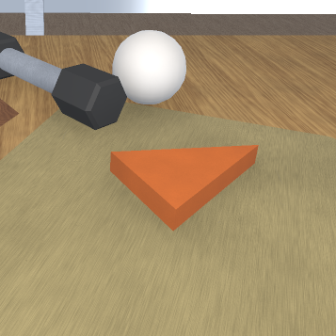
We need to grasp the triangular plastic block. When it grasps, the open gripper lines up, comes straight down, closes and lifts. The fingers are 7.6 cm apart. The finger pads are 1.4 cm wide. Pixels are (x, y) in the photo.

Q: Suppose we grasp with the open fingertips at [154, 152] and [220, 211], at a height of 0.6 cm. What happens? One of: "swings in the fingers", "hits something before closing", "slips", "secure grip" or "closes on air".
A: secure grip
